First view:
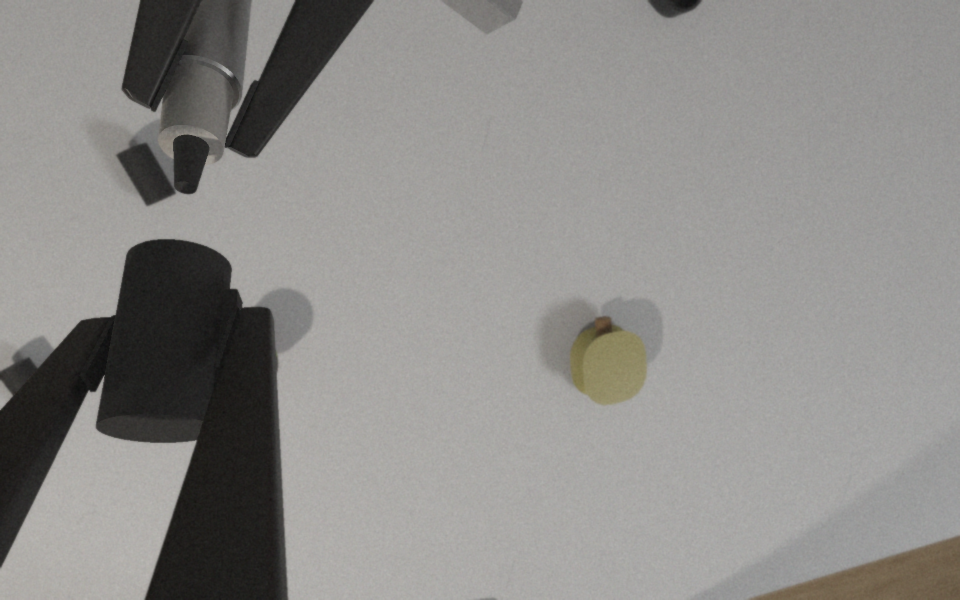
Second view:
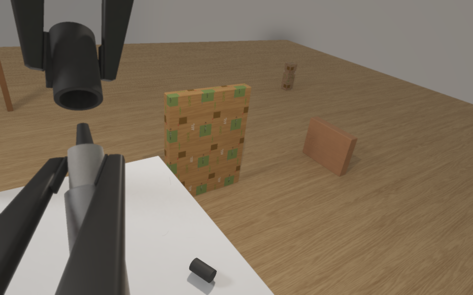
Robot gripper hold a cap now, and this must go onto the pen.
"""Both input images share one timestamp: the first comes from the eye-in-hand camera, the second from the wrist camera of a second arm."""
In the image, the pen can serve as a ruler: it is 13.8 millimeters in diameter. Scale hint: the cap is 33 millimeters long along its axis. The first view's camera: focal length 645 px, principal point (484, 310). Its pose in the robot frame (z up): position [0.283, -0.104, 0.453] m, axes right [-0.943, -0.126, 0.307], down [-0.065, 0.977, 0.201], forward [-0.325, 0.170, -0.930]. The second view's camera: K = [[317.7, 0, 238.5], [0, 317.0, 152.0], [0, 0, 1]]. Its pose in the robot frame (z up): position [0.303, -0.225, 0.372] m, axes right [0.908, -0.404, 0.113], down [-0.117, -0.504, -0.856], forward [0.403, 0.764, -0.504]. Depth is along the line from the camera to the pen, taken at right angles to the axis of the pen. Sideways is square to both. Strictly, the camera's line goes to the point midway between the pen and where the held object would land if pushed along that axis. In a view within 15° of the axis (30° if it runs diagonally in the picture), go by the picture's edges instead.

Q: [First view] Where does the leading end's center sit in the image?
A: (180, 263)
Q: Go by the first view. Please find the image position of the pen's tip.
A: (185, 187)
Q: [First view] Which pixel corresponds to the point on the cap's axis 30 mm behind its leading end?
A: (160, 412)
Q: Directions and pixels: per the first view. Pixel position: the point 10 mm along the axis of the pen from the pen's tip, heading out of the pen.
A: (179, 230)
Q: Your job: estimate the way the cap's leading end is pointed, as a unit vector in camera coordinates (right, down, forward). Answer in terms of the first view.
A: [-0.08, -0.90, 0.42]
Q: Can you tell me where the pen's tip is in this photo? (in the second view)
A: (82, 125)
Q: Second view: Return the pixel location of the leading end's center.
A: (79, 99)
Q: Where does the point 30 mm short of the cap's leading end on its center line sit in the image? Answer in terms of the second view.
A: (73, 42)
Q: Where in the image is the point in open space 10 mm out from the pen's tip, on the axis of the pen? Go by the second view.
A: (80, 102)
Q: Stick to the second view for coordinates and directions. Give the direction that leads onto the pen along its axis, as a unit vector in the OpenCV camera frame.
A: [0.25, 0.93, -0.28]
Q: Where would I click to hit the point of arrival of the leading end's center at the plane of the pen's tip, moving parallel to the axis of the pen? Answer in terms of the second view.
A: (82, 130)
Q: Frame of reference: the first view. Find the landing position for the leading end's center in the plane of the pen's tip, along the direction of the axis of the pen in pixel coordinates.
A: (188, 203)
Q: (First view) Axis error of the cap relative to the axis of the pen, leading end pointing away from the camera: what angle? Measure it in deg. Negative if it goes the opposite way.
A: -1.8
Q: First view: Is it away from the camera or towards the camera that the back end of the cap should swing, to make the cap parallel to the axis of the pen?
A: Towards
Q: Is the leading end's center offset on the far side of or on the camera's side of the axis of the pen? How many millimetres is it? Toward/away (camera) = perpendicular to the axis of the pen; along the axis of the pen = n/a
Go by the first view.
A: Far side, 5 mm
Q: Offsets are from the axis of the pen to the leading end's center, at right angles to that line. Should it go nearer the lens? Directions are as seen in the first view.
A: Yes
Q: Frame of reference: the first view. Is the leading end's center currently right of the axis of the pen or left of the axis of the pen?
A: Right
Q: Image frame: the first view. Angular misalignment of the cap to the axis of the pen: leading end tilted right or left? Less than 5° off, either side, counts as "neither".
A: neither
